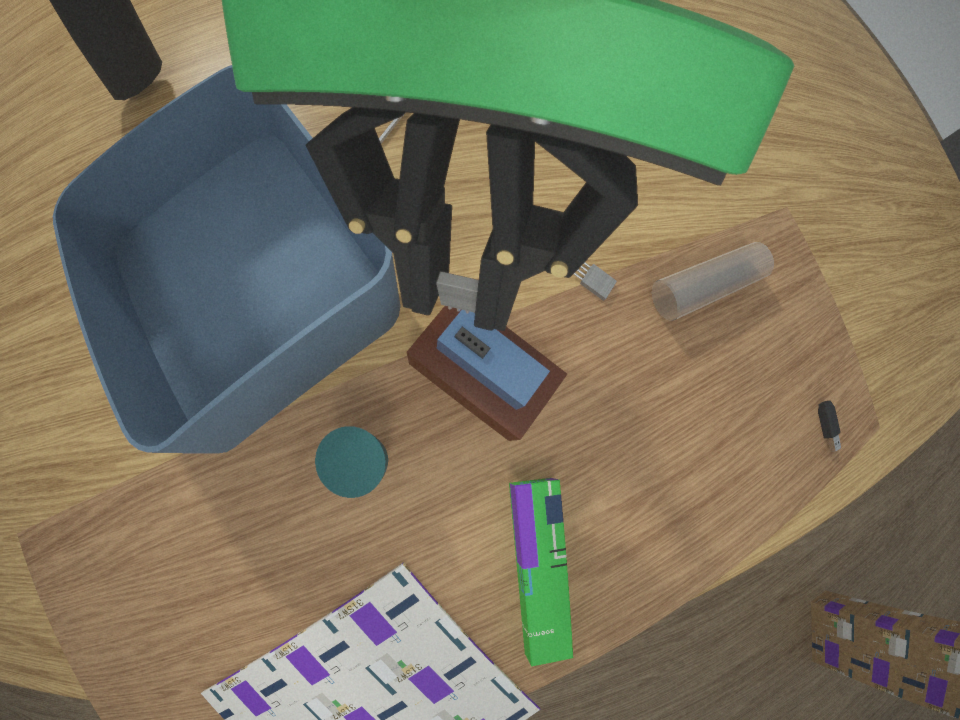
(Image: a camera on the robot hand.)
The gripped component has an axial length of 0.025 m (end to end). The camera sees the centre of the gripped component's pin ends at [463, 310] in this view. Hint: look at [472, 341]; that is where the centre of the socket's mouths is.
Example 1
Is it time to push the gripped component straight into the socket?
Not yet. Swing the gripped component's top 7 deg right and 5 deg down in the image, pivoting on its tip. Turn it 22 deg clockwise, as seen from its top. Move the gripped component 6.8 mm right and 4.7 mm down in the image. Then guide it straight in.

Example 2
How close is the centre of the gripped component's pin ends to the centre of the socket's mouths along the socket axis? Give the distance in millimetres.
Hard to tell when looking along the axis: roughly 25 to 46 mm. A look from the side would settle it.
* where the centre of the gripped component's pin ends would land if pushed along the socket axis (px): [457, 330]
